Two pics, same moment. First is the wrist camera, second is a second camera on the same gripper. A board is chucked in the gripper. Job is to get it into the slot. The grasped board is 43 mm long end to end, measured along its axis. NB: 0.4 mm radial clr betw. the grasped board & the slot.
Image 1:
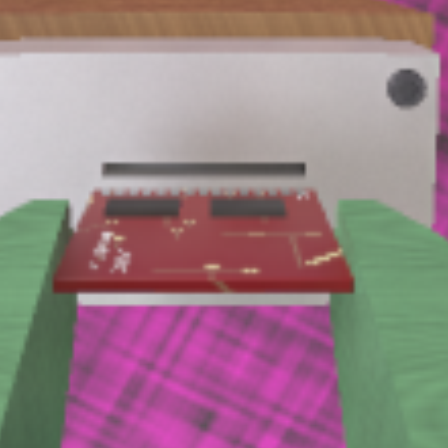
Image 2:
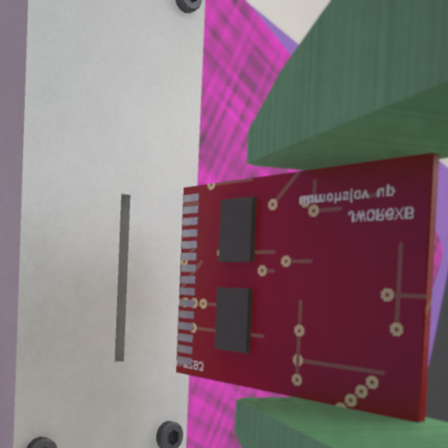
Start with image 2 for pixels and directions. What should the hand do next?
It's lined up and straight, so guide it straight in.
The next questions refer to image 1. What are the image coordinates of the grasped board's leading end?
(204, 194)
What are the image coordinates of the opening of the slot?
(204, 170)
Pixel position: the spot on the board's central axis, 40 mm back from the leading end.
(203, 279)
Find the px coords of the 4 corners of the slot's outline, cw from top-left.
(102, 162), (305, 162), (305, 177), (102, 177)
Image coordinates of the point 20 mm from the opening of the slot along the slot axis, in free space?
(204, 199)
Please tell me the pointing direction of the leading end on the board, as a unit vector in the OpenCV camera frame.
[0.00, -0.17, 0.99]
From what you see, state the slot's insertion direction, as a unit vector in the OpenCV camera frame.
[0.00, -0.17, 0.99]
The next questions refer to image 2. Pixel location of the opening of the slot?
(122, 278)
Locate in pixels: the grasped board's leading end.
(182, 280)
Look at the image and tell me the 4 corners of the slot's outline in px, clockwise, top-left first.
(121, 193), (130, 194), (124, 361), (114, 362)
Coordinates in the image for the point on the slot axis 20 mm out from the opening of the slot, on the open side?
(194, 281)
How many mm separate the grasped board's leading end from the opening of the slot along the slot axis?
16.8 mm
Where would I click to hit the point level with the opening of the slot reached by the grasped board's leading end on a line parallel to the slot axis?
(122, 278)
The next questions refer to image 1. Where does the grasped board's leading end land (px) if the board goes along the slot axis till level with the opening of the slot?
(204, 169)
